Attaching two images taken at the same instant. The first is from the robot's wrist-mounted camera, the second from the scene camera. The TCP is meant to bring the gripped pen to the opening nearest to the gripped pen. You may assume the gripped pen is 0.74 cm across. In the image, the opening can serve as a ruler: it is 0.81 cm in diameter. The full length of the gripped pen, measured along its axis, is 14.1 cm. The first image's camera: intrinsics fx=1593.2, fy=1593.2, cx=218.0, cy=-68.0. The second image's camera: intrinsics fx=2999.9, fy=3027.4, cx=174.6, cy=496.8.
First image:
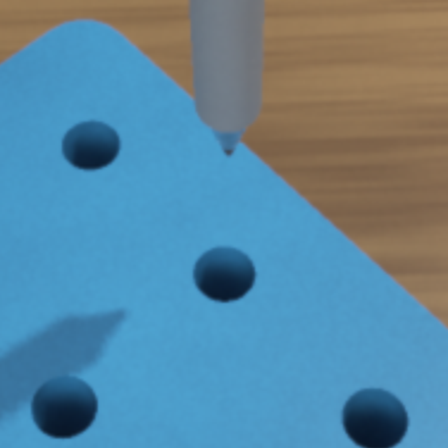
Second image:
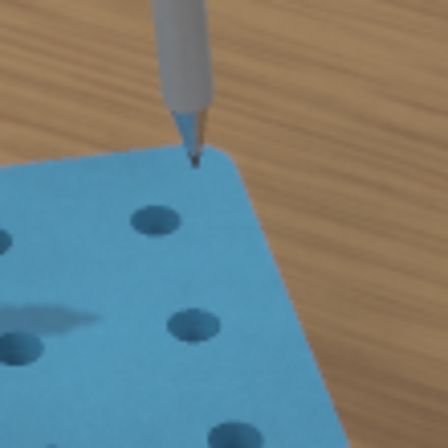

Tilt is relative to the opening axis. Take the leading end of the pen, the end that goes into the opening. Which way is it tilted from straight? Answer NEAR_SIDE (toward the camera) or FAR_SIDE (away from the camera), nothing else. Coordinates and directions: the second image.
FAR_SIDE
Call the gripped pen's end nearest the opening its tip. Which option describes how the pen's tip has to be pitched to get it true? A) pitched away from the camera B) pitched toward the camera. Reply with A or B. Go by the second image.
B
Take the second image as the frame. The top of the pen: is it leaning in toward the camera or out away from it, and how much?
In toward the camera, 6 degrees
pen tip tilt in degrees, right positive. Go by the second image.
5
